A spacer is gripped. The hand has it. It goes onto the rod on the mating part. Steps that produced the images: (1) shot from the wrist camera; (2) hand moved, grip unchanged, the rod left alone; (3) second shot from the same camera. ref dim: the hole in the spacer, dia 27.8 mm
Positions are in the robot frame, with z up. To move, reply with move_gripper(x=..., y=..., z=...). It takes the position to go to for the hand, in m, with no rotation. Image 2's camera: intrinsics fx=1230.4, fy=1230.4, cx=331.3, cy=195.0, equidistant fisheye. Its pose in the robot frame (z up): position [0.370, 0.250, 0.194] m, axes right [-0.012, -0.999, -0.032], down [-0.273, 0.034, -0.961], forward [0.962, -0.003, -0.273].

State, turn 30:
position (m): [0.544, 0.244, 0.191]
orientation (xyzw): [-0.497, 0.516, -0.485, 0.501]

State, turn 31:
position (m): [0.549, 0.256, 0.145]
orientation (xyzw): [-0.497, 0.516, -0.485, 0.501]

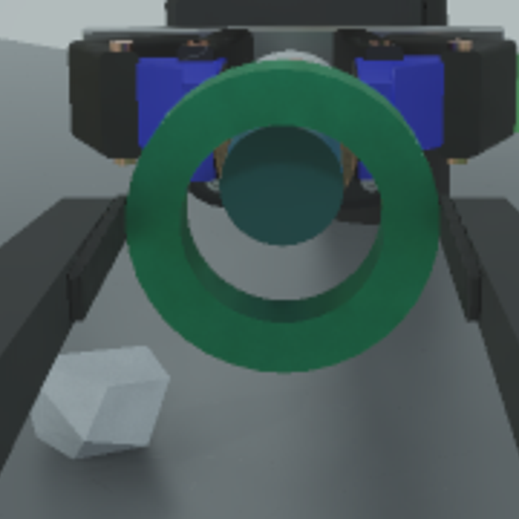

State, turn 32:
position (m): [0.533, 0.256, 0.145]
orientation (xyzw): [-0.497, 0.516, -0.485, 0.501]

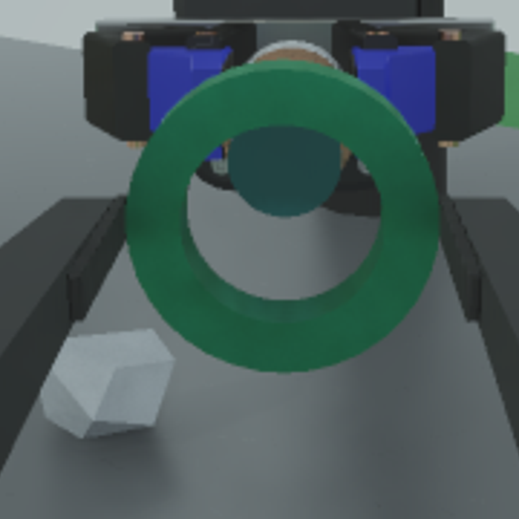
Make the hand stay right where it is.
move_gripper(x=0.533, y=0.256, z=0.145)
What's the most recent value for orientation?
[-0.497, 0.516, -0.485, 0.501]
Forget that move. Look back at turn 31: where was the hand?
[0.549, 0.256, 0.145]
